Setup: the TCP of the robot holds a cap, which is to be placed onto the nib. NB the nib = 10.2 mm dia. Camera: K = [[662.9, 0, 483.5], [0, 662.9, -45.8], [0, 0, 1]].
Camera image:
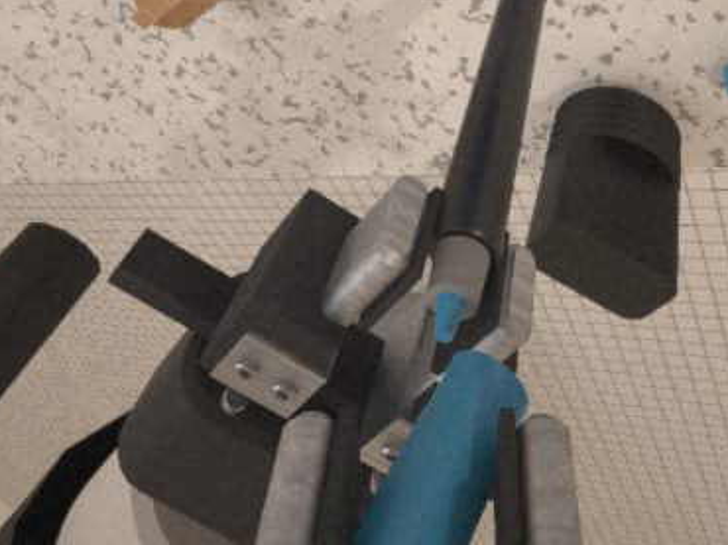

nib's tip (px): (443, 336)

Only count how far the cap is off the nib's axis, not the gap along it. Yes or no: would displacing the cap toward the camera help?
No

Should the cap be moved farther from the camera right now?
Yes

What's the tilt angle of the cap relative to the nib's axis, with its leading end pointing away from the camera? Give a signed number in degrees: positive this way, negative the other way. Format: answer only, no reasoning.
-3

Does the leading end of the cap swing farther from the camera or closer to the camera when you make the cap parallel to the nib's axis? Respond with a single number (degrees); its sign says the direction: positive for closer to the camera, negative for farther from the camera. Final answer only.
-3
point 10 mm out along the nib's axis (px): (427, 401)
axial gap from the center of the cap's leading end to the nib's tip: 5.6 mm

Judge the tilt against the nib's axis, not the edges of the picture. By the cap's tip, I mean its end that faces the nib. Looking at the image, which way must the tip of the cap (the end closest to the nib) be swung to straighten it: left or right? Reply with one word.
left

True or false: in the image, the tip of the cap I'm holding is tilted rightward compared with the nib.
True
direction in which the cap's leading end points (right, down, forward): [0.46, -0.42, 0.78]
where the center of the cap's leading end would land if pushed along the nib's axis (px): (496, 345)

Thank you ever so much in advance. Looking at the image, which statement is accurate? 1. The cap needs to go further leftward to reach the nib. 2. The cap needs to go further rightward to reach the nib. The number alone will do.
1
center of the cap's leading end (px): (490, 380)
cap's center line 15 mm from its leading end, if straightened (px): (472, 495)
